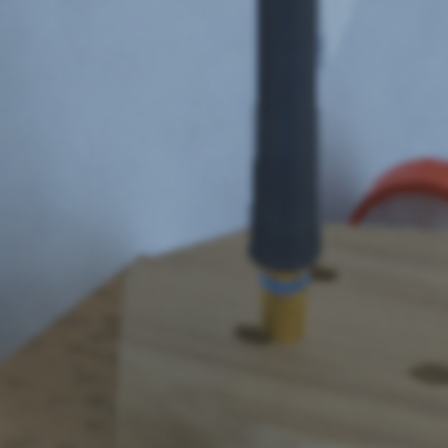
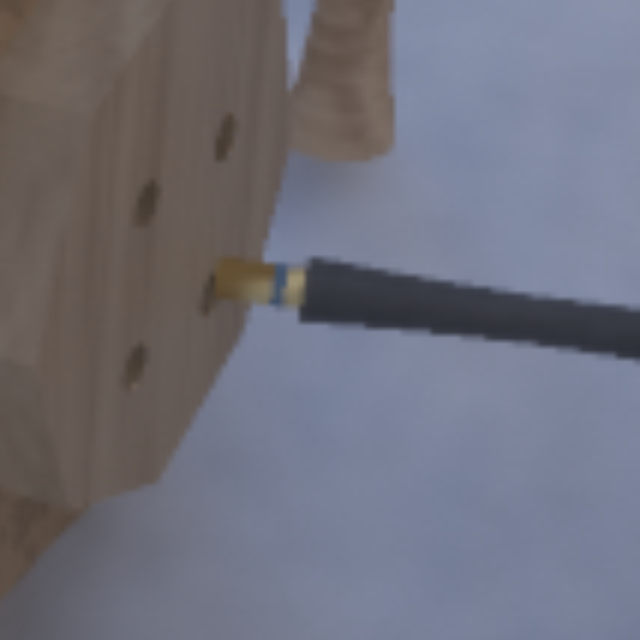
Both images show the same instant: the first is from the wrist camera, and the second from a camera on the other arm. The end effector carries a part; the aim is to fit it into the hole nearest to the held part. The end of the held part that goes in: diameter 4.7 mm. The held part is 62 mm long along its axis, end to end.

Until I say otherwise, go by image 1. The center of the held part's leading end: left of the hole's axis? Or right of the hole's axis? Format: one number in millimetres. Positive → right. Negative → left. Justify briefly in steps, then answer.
Tip at [283, 330], hole at [258, 333]
Gap along the axis ≈ 0.7 mm
Pushed straight in, it lands at [283, 337]
Its miss has a component of 24.6 px right
Scale that way ≈ 9.78 px/mm
Offset = 24.6 / 9.78 = 2.5 mm
Answer: 2.5

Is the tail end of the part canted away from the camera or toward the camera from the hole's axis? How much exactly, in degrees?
Toward, 15°

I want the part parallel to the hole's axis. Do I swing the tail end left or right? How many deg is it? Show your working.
Tip at [283, 330]
30 mm back along its center line: [287, 48]
If it were straight, that would be at [316, 17]
The difference has a component of 26.0 px left
At about 11.45 px/mm, that's 26.0 / 11.45 = 2.3 mm
Its tail end leans asin(2.3 / 30) = 4° that way, so its tip points right
Answer: Right, 4°

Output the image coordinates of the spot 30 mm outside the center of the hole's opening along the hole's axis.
[287, 22]

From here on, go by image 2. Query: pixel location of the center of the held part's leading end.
[217, 277]

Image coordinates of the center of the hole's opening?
[210, 293]

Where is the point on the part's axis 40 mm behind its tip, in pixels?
[592, 328]

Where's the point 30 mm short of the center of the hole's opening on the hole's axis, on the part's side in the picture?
[471, 368]

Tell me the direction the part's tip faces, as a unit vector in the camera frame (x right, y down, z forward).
[-0.97, -0.15, 0.21]

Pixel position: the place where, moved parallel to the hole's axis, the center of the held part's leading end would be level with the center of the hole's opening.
[211, 275]

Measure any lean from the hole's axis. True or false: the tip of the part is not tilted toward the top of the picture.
True

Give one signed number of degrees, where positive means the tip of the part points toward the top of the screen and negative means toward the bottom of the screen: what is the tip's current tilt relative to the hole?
-8
